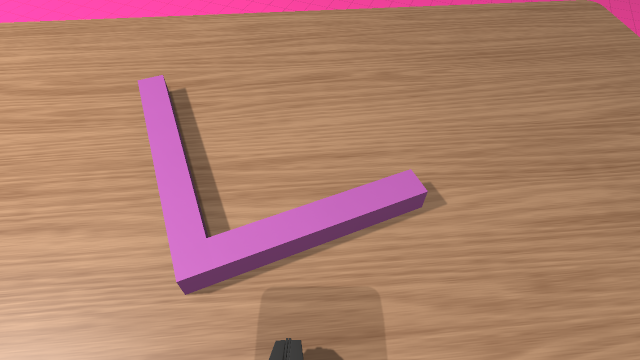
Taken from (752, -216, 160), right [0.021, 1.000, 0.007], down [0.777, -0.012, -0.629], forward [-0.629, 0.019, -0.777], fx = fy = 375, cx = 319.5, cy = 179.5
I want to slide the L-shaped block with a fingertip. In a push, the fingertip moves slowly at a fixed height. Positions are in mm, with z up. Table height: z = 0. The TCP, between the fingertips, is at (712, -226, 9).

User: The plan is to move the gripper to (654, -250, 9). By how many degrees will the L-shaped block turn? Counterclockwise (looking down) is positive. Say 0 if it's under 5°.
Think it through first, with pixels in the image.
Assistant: The push goes from (288, 351) to (241, 221).
In the image, it goes mostly up.
The center of mass is at (230, 186).
The push's line passes through the center of mass.
Pushing up, through the center of mass, slides it with almost no turn.
Answer: 0
